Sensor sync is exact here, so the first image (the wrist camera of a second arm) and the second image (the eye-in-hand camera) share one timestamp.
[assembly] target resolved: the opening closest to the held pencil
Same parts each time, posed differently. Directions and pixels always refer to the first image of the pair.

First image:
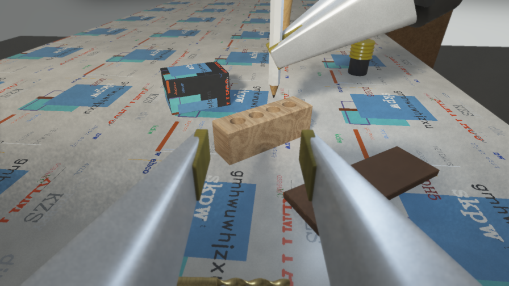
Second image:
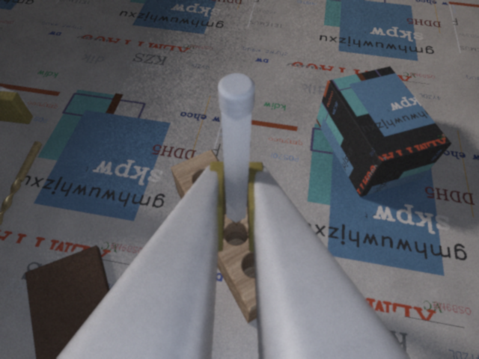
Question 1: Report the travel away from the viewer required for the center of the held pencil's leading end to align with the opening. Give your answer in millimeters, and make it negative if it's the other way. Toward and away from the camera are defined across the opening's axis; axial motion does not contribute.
0.0
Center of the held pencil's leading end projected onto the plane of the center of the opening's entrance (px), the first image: (273, 109)

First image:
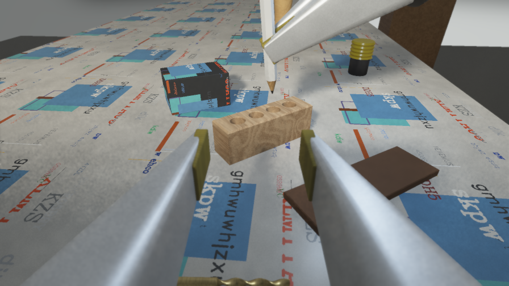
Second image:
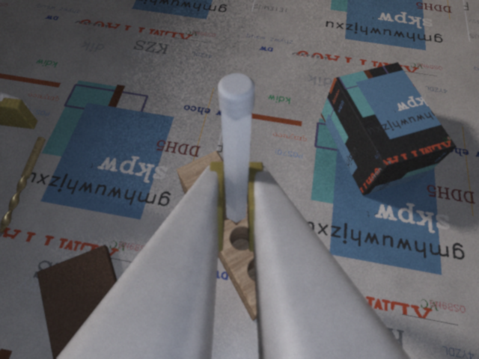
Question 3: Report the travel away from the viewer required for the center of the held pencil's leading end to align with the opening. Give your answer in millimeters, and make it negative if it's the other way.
3.5
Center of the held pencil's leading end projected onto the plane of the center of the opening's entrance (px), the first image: (271, 110)

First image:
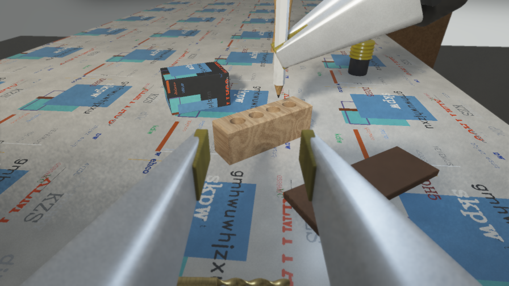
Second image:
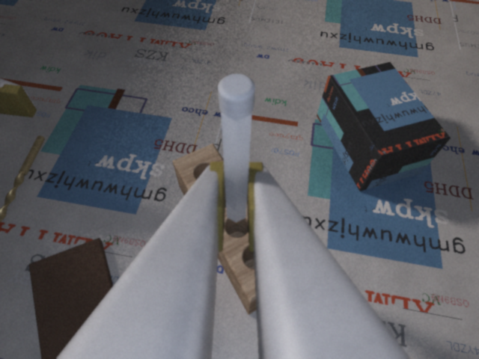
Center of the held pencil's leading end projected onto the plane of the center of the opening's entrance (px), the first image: (277, 109)
